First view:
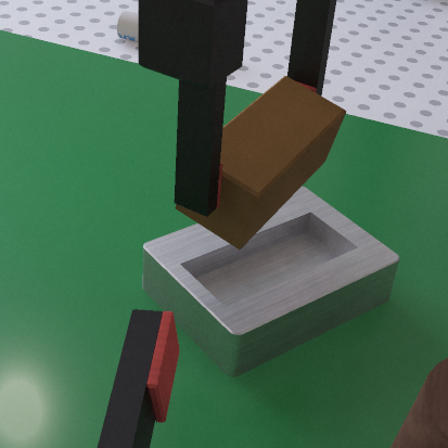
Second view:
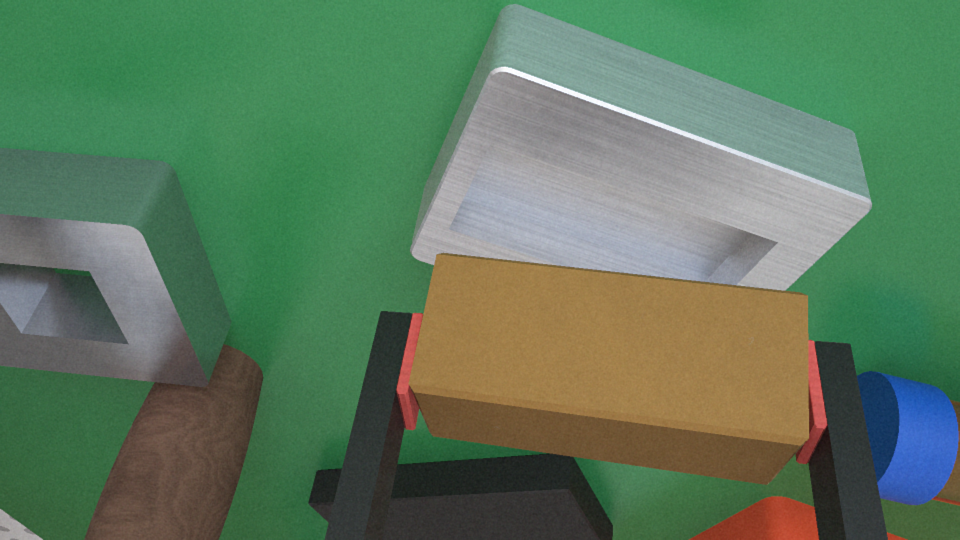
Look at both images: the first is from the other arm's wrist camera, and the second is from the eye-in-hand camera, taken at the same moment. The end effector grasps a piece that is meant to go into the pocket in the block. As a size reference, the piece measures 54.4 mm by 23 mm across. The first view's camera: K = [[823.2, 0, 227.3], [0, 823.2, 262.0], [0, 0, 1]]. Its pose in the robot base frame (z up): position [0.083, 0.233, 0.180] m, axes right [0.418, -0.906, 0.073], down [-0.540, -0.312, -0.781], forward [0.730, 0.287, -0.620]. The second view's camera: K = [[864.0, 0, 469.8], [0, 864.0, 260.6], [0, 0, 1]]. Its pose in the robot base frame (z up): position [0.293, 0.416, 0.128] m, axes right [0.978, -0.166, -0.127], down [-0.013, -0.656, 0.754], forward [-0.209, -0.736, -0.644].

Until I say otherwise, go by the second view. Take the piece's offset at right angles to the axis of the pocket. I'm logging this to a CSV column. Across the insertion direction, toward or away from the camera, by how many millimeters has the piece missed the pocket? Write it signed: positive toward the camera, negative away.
9.2
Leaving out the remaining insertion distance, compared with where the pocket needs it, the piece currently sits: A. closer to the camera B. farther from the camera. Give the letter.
A
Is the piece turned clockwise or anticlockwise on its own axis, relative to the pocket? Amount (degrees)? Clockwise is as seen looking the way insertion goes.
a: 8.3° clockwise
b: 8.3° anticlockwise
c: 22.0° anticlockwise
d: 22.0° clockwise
c
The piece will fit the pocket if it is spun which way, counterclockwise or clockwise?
clockwise
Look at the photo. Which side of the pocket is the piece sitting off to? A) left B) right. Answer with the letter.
B
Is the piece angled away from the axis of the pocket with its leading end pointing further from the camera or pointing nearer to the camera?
Nearer
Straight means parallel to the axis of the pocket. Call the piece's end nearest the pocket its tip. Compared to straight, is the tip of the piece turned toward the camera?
Yes
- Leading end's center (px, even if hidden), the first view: [253, 185]
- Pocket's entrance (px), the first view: [271, 255]
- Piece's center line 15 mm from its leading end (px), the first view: [266, 149]
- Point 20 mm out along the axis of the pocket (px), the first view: [278, 204]
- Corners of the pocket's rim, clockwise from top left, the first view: [179, 263], [310, 212], [358, 247], [225, 306]
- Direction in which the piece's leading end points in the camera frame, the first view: [-0.23, 0.65, 0.73]
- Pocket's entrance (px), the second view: [608, 235]
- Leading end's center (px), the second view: [612, 302]
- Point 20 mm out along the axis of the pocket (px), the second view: [606, 322]
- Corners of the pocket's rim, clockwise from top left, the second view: [491, 143], [778, 242], [708, 313], [448, 229]
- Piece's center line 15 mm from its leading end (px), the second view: [602, 391]
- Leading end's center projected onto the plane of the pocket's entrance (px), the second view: [615, 200]
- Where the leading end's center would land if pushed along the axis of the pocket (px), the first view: [247, 244]
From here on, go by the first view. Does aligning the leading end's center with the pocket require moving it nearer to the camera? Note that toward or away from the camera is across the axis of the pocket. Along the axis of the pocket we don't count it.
Yes
